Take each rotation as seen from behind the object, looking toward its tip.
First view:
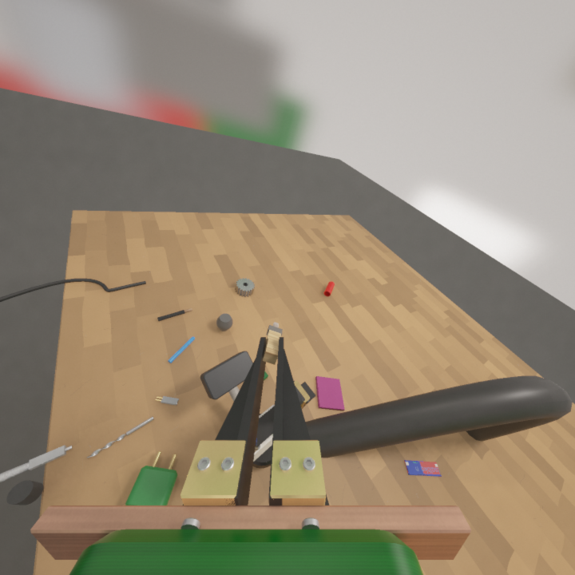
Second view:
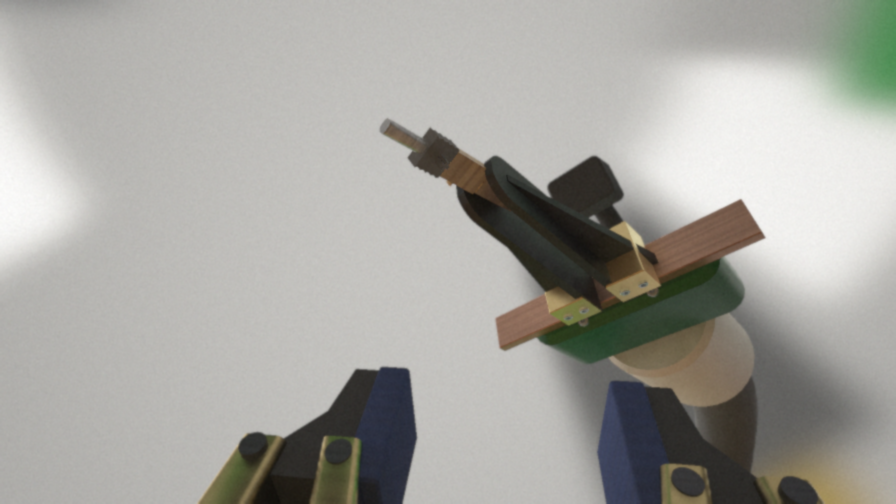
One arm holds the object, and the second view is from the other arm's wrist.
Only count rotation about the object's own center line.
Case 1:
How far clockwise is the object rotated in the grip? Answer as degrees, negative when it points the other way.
+19.8
